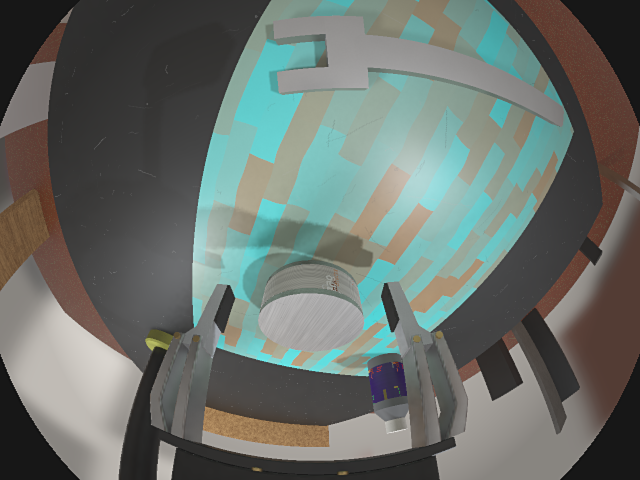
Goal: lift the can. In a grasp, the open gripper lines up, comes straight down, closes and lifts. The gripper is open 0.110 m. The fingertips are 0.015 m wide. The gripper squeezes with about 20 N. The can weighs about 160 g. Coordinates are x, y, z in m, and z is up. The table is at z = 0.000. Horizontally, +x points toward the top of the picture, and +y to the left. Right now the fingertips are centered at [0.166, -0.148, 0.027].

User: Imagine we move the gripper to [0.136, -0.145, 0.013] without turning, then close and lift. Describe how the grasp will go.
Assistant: It's held firmly, and lifts cleanly.

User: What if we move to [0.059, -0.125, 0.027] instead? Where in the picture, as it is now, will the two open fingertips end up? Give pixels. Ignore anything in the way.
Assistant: [241, 353] and [339, 356]

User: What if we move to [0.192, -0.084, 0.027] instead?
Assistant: [155, 262] and [289, 263]

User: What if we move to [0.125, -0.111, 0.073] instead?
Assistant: [194, 361] and [331, 373]

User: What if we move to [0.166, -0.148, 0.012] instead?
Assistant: [238, 277] and [377, 275]

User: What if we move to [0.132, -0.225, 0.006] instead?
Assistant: [332, 300] and [440, 291]

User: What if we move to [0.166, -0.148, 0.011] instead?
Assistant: [238, 276] and [377, 274]
